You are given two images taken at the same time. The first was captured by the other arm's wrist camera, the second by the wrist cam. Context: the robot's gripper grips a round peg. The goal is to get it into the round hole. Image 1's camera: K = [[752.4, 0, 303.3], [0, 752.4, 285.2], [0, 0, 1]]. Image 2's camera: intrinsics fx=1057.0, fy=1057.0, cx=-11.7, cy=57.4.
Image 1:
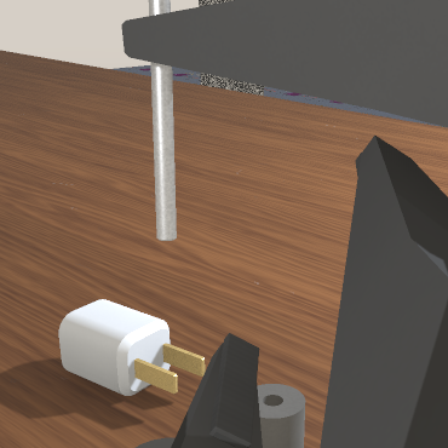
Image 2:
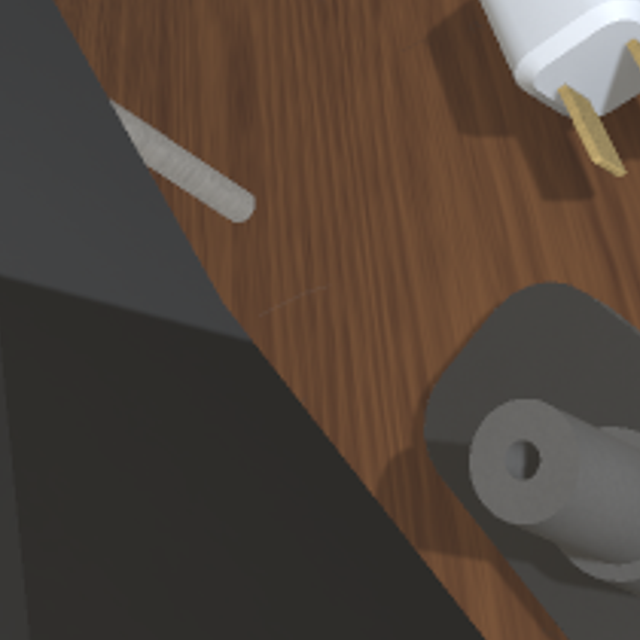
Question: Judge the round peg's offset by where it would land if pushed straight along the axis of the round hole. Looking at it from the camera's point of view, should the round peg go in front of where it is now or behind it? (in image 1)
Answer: front
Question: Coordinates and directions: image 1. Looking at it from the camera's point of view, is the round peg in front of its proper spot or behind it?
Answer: behind
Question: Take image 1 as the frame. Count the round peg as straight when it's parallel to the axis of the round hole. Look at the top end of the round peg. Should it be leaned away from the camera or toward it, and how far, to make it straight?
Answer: Toward the camera, 5 degrees
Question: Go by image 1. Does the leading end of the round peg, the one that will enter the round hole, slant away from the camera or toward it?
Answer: toward
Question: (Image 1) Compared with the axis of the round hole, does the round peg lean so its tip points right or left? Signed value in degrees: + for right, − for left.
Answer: 0
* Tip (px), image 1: [166, 239]
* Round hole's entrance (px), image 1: [272, 400]
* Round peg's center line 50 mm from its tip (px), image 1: [159, 9]
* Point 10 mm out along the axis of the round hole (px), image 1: [273, 363]
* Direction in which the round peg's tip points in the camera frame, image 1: [-0.03, 0.95, 0.31]
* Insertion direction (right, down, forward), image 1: [-0.03, 0.92, 0.39]
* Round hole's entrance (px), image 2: [522, 459]
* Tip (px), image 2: [244, 209]
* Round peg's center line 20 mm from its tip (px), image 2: [136, 138]
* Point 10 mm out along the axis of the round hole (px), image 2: [468, 434]
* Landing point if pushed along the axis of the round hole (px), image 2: [432, 306]
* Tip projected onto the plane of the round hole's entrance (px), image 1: [173, 377]
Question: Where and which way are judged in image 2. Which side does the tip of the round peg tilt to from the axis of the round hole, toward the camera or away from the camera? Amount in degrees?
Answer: Away, 1 degree
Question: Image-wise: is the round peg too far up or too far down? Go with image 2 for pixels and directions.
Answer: Too far up
